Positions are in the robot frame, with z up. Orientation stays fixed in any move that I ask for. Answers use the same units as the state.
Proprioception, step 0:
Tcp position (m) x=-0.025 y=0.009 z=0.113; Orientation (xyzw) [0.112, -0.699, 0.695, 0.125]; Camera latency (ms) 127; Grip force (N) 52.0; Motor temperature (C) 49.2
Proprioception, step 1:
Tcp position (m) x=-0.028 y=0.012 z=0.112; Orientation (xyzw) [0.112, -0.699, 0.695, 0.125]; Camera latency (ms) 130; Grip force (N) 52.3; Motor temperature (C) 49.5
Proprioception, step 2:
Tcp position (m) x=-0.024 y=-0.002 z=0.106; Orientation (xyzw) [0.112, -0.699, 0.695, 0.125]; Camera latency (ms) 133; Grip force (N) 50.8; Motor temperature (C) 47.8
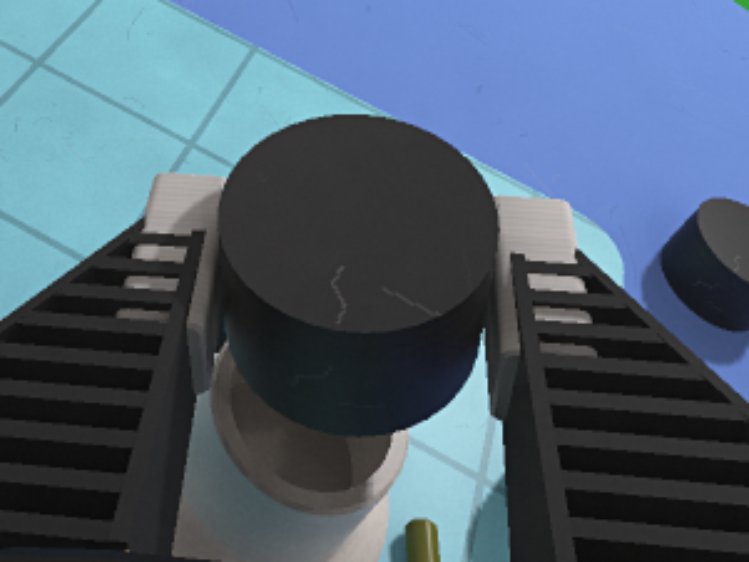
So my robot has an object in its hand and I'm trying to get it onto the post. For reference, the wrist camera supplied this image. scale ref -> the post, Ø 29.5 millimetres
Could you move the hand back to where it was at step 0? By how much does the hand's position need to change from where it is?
x=-0.001 y=0.011 z=0.007
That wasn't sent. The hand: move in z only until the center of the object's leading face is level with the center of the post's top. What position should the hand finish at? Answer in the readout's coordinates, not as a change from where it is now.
x=-0.024 y=-0.002 z=0.091
